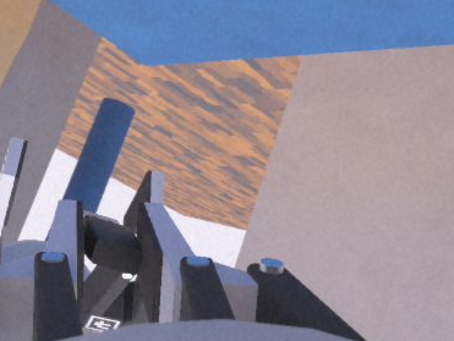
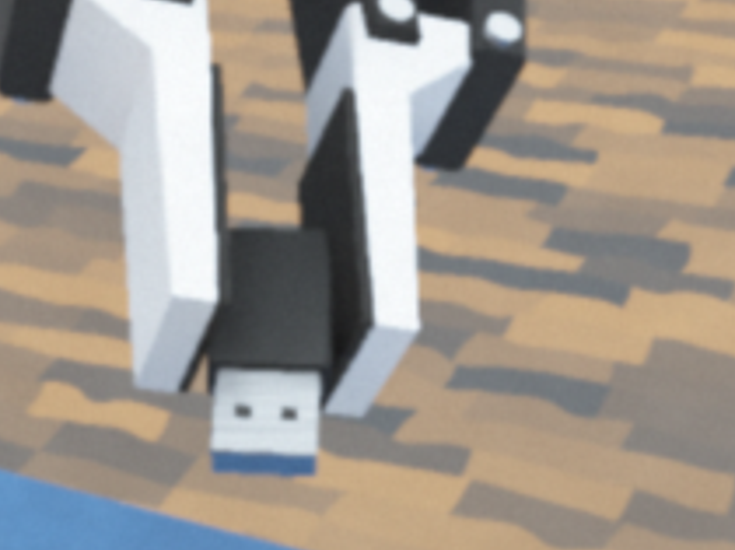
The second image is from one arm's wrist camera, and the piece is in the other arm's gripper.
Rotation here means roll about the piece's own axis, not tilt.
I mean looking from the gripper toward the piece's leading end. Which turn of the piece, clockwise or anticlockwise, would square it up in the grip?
Anticlockwise
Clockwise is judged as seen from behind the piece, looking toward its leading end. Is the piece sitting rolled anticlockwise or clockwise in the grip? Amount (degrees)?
16° clockwise
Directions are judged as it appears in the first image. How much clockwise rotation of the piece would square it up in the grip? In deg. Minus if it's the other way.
-16
